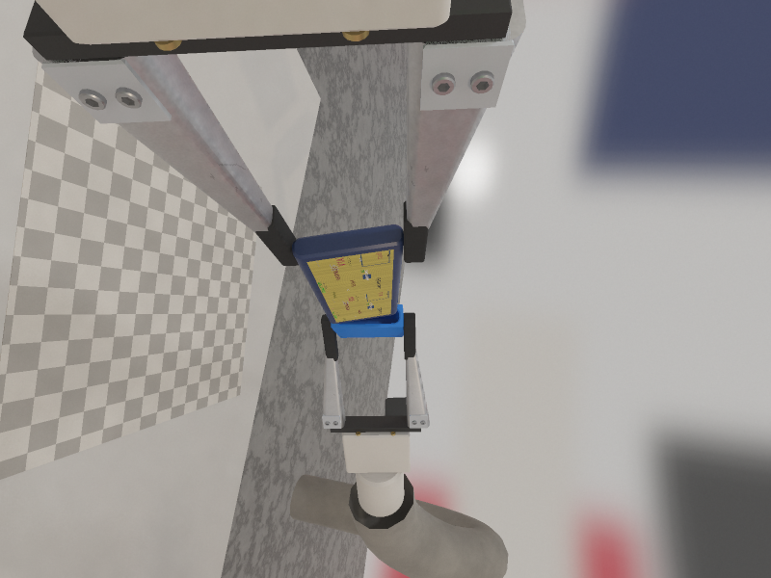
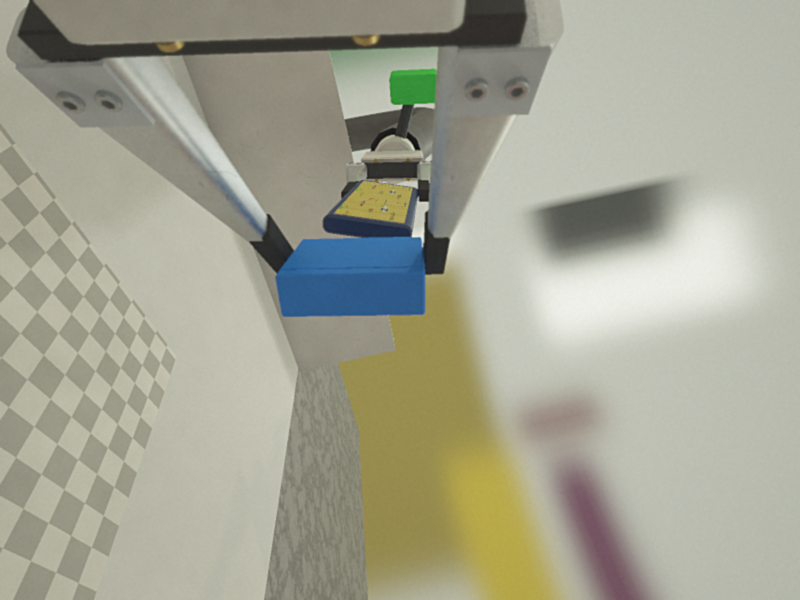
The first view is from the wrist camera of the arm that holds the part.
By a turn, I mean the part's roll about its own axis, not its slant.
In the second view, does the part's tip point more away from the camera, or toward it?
toward
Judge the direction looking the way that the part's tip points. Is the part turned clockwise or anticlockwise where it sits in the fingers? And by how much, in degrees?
anticlockwise, 9°
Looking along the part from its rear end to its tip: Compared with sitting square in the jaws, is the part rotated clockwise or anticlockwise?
anticlockwise
